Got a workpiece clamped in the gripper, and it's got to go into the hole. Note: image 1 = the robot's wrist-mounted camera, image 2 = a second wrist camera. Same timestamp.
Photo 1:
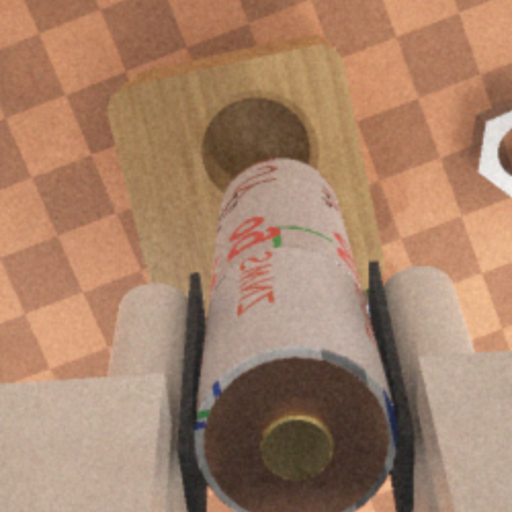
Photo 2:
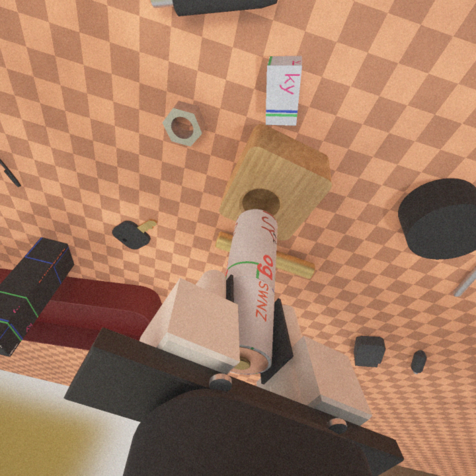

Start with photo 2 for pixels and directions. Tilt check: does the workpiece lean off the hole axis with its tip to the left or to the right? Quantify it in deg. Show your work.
Tip at [256, 225]
50 mm back along its center line: [246, 309]
If it were straight, that would be at [242, 313]
The difference has a component of 3.0 px to the right
At about 2.62 px/mm, that's 3.0 / 2.62 = 1.1 mm
Its tail end leans asin(1.1 / 50) = 1° that way, so its tip points to the left
Answer: left, 1°
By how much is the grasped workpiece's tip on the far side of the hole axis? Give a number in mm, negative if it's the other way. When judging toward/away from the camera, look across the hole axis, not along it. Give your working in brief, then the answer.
Photo 2: tip at [256, 225], hole at [260, 206]
Photo 1: tip at [279, 215], hole at [255, 153]
Let g be the gap along the axis, d the offset away from photo 2's camera, and s the offset to the right in photo 2
s ≈ -0.6 mm
In photo 2 it looks 9.9 mm out along the axis: 0.63 g + 0.77 d = 9.9
In photo 1 it looks 10.8 mm out along the axis: 0.21 g - 0.81 d + 0.54 s = 10.8
Solving: g = 24.7 mm, d = -7.3 mm
Answer: -7.3
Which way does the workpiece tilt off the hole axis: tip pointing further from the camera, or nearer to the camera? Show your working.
If it were straight, the workpiece would be seen about 43° from end-on
It's seen about 40° from end-on
Its tail end leans 43 - 40 = 3° nearer to the camera, so its tip points further from the camera
Answer: further
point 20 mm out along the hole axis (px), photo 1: [255, 176]
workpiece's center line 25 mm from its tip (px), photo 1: [283, 270]
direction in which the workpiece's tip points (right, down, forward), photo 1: [-0.01, -0.23, 0.97]
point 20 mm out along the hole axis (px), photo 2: [257, 229]
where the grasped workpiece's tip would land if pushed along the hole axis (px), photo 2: [261, 195]
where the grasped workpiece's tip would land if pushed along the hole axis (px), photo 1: [277, 181]
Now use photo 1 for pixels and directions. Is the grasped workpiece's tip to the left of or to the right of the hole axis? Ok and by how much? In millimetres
right, 4.3 mm
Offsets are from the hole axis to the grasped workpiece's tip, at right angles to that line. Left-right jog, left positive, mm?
4.3 mm
